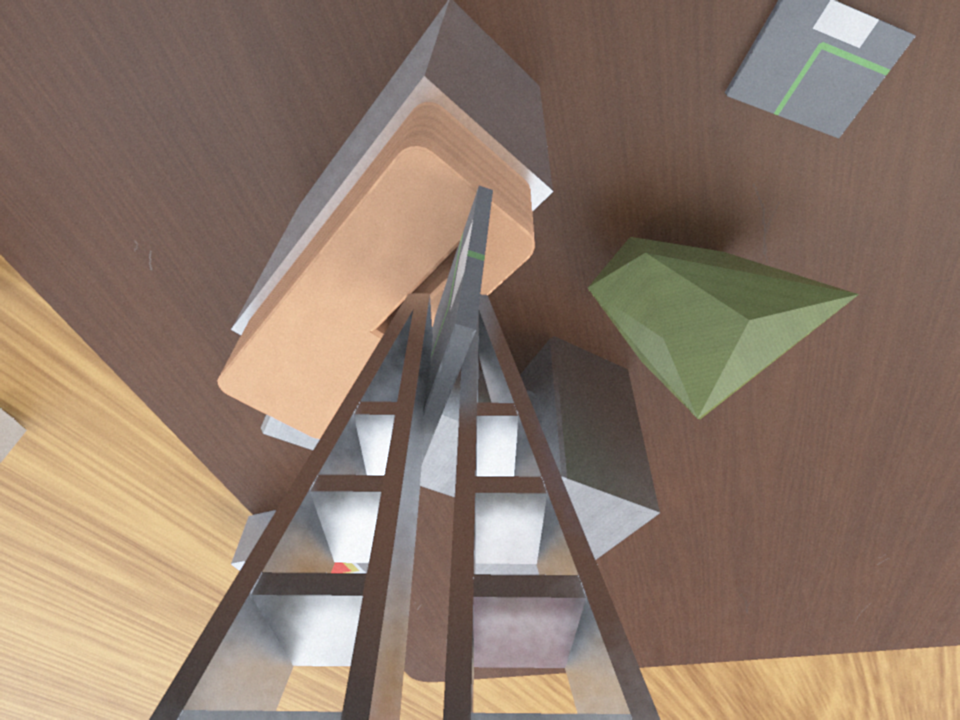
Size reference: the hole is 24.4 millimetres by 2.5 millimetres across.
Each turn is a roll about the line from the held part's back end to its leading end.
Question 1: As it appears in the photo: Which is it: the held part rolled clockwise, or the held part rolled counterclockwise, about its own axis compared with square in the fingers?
clockwise
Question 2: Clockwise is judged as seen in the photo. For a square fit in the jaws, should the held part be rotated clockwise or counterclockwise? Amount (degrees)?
17° counterclockwise
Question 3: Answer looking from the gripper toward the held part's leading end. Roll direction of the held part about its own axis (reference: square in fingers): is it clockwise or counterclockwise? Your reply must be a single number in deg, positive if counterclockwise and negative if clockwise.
-17
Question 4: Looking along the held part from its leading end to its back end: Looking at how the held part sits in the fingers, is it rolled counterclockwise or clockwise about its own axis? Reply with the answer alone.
counterclockwise
